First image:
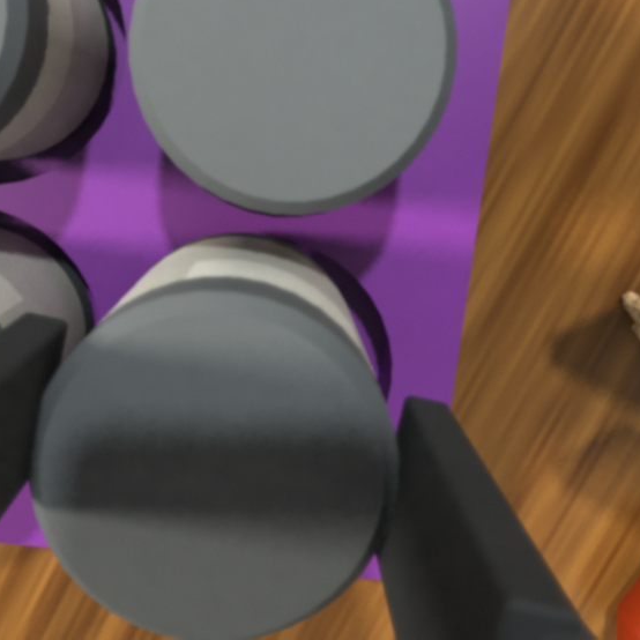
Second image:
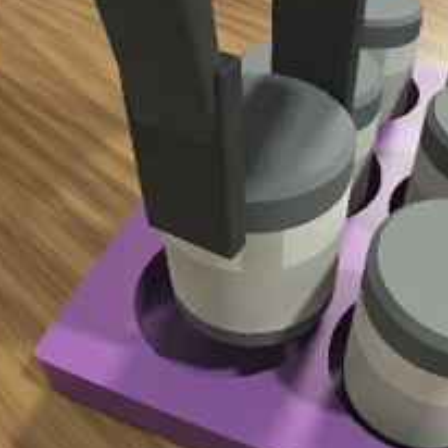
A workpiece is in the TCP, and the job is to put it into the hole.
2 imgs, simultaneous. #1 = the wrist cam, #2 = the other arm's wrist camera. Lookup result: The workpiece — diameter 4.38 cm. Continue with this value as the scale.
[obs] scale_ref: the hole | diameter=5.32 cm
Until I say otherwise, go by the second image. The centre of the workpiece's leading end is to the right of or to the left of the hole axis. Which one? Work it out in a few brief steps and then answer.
Leading end at (254, 282), hole at (228, 293)
Gap along the axis ≈ 3.1 mm
Pushed straight in, it lands at (254, 289)
Its miss has a component of 25.5 px right
Scale that way ≈ 3.63 px/mm
Offset = 25.5 / 3.63 = 7.0 mm
Answer: Right
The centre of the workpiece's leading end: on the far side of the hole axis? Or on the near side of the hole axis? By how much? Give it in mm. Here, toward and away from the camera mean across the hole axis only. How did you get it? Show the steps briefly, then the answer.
The second image: leading end at (254, 282), hole at (228, 293)
The first image: leading end at (238, 344), hole at (257, 370)
Let g be the gap along the axis, d the offset away from the second image's camera, and s the offset to the right in the second image
s ≈ 7.0 mm
In the second image it looks 2.5 mm out along the axis: 0.61 g + 0.79 d - 0.03 s = 2.5
In the first image it looks -4.0 mm across the axis (right is positive): -0.9 d - 0.43 s = -4.0
Solving: g = 3.0 mm, d = 1.1 mm
Answer: Far side, 1.1 mm
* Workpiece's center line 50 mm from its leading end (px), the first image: (215, 465)
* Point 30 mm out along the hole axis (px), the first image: (251, 434)
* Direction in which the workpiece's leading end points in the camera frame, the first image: [-0.01, -0.12, 0.99]
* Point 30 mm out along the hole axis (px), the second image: (223, 217)
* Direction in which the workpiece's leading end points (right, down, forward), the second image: [-0.02, 0.52, 0.85]
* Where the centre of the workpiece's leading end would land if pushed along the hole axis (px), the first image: (239, 339)
